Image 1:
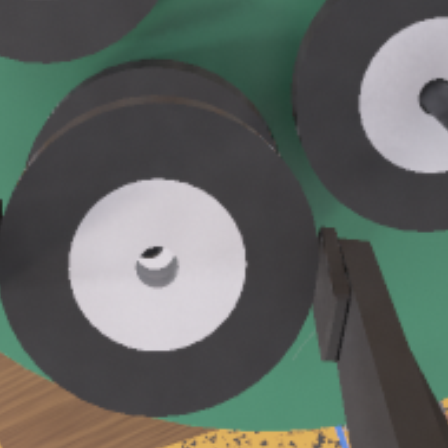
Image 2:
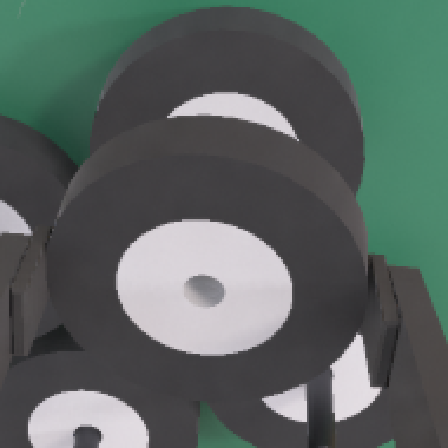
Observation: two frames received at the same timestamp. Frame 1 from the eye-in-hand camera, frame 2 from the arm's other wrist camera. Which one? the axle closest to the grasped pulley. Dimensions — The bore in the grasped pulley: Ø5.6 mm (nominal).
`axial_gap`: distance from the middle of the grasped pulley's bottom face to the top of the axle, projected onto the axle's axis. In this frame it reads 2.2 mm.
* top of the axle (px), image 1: (147, 244)
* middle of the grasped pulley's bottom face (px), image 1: (155, 249)
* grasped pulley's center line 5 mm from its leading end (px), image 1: (156, 258)
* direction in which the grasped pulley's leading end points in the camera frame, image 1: [0.00, -0.31, 0.95]
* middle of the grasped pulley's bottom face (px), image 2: (211, 246)
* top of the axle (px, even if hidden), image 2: (220, 238)
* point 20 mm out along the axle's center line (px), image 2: (214, 327)
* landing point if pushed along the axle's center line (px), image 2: (212, 237)
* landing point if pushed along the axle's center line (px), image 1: (155, 244)

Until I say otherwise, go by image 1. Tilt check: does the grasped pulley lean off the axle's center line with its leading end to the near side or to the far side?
far side

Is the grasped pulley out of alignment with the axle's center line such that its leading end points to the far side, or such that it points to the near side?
far side

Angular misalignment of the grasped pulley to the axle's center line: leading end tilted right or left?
left

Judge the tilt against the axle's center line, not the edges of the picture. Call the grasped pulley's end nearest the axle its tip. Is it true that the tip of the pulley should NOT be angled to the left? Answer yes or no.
yes
